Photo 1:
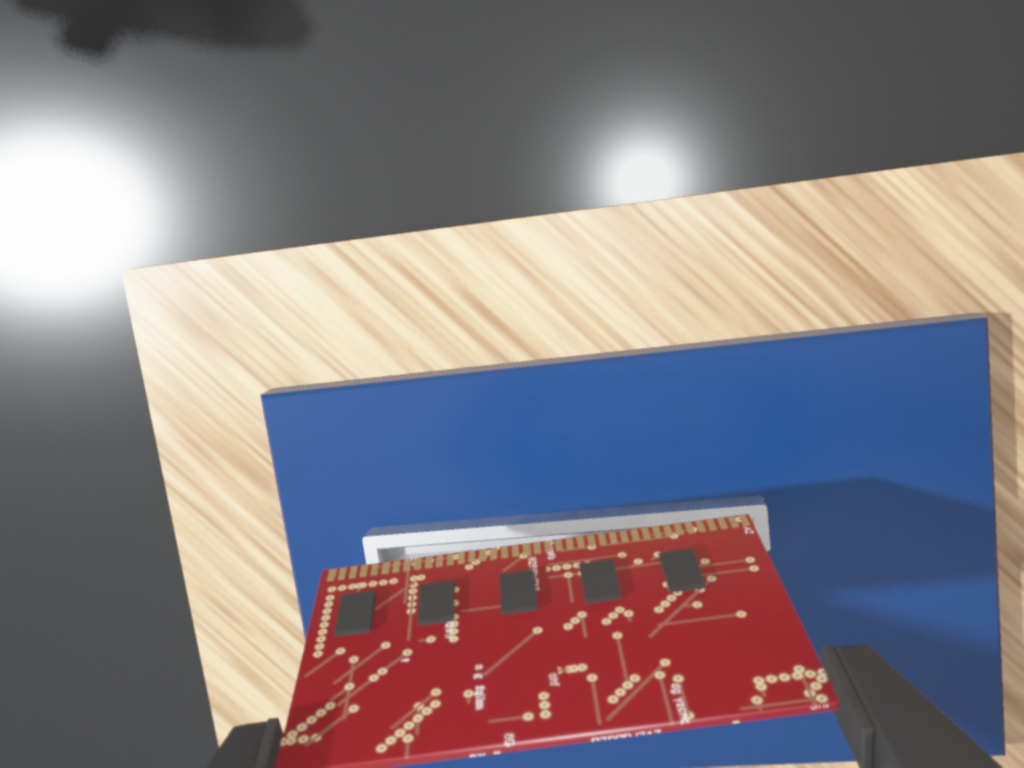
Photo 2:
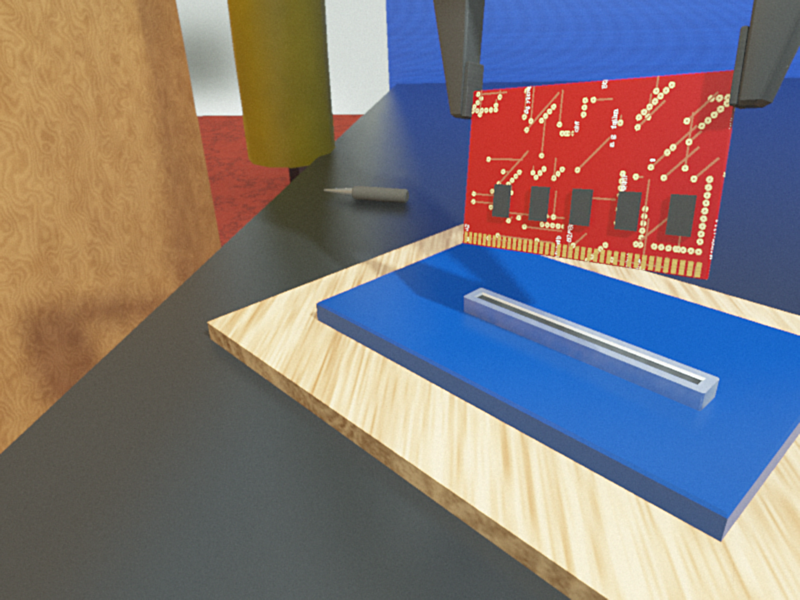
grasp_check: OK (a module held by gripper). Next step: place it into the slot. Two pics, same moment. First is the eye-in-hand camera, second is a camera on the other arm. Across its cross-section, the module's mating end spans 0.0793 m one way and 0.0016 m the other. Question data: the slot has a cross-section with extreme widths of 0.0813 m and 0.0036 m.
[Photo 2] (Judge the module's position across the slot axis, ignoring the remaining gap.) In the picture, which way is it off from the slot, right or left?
left
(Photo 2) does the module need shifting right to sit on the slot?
yes
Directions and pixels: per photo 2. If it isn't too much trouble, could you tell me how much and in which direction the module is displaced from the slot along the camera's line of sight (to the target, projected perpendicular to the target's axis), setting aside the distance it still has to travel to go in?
10.2 mm toward the camera
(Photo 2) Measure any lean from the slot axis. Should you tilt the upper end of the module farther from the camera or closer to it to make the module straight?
closer
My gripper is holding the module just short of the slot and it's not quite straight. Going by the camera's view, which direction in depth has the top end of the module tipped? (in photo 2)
Away from the camera
